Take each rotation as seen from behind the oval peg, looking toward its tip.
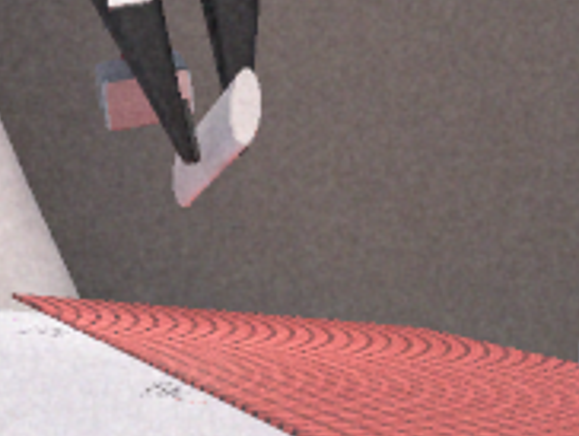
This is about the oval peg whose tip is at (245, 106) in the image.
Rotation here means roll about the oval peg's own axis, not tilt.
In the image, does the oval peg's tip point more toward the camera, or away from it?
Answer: Toward

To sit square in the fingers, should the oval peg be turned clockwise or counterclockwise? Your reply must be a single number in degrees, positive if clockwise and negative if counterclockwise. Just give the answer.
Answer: 15

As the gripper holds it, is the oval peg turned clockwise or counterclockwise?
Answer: Counterclockwise
